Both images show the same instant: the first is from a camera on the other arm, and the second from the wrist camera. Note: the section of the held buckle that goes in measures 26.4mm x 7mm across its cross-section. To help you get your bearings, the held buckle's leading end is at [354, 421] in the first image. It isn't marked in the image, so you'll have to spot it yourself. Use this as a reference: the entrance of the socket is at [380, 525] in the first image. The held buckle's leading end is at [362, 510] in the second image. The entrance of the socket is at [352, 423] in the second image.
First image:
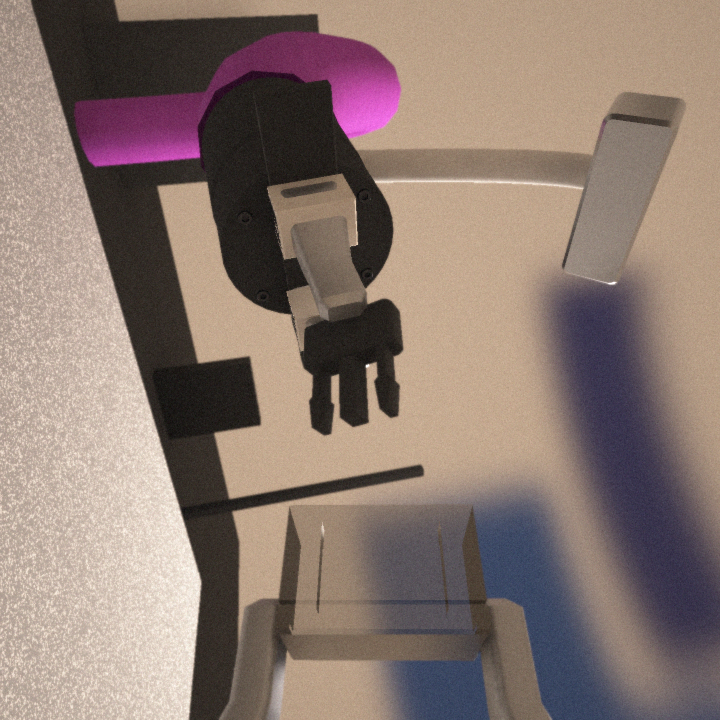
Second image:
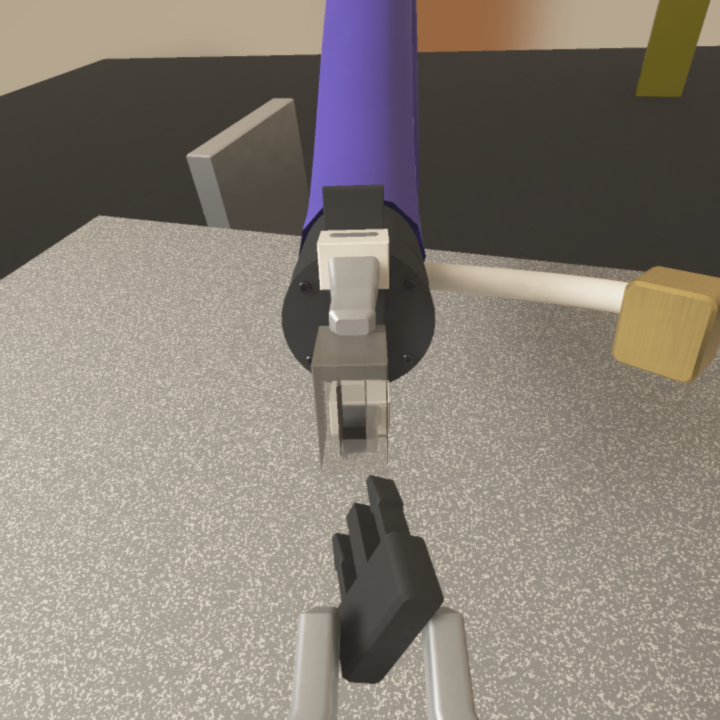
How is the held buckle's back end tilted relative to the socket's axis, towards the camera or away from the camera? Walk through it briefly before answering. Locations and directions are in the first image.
Leading end at [354, 421]
30 mm back along its center line: [351, 332]
If it were straight, that would be at [356, 343]
The difference has a component of 12.8 px towards the camera
At about 2.31 px/mm, that's 12.8 / 2.31 = 5.5 mm
Its back end leans asin(5.5 / 30) = 11° that way, so its leading end points away from the camera
=> Towards
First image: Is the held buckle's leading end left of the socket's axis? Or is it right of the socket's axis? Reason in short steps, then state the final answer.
Leading end at [354, 421], socket at [380, 525]
Gap along the axis ≈ 28.1 mm
Pushed straight in, it lands at [352, 519]
Its miss has a component of 28.6 px left
Scale that way ≈ 4.22 px/mm
Offset = 28.6 / 4.22 = 6.8 mm
=> Left
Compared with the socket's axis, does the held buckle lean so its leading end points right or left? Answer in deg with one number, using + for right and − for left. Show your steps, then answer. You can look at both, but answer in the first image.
Leading end at [354, 421]
30 mm back along its center line: [351, 332]
If it were straight, that would be at [356, 343]
The difference has a component of 4.3 px left
At about 3.24 px/mm, that's 4.3 / 3.24 = 1.3 mm
Its back end leans asin(1.3 / 30) = 2° that way, so its leading end points right
=> 2
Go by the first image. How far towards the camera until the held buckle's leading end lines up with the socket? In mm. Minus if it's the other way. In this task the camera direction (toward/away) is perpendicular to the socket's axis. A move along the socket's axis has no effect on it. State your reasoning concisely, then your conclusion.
The first image: leading end at [354, 421], socket at [380, 525]
The second image: leading end at [362, 510], socket at [352, 423]
Let g be the gap along the axis, d the offset away from the first image's camera, and s the offset to the right in the first image
s ≈ -6.8 mm
In the first image it looks 26.8 mm out along the axis: 0.91 g - 0.42 d - 0.01 s = 26.8
In the second image it looks 3.7 mm across the axis (right is positive): -0.99 d - 0.11 s = 3.7
Solving: g = 28.0 mm, d = -3.0 mm
=> -3.0
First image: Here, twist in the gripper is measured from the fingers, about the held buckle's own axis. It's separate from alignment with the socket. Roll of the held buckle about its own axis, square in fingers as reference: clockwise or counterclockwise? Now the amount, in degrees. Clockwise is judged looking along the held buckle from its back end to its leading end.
Clockwise, 27°
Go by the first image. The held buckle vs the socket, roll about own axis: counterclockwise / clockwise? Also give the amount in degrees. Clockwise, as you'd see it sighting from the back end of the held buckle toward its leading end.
Clockwise, 27°
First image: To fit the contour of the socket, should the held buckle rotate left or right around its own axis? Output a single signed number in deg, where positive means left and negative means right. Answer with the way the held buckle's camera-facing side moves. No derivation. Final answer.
-27
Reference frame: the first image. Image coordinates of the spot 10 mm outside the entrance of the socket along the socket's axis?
[380, 487]
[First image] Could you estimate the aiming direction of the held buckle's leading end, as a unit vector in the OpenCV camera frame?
[0.03, 0.84, -0.54]
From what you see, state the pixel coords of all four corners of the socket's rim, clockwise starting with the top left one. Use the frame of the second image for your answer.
[335, 385], [364, 384], [367, 459], [340, 459]
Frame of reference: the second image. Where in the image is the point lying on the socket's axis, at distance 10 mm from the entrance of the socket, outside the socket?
[350, 445]
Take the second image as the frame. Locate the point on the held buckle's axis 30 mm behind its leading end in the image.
[386, 621]
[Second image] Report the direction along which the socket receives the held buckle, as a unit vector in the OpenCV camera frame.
[0.02, -0.49, 0.87]
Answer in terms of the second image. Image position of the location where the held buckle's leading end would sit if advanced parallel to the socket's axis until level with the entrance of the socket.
[363, 441]
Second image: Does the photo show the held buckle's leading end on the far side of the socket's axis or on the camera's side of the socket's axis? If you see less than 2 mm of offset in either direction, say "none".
Far side
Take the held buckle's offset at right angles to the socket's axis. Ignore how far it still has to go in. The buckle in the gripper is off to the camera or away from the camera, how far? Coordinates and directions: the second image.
Away from the camera, 6.5 mm.
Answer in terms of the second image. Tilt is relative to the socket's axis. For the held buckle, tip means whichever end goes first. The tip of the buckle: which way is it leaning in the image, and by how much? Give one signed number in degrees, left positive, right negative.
11°
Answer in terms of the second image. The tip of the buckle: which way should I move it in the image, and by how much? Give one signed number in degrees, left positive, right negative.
-11°
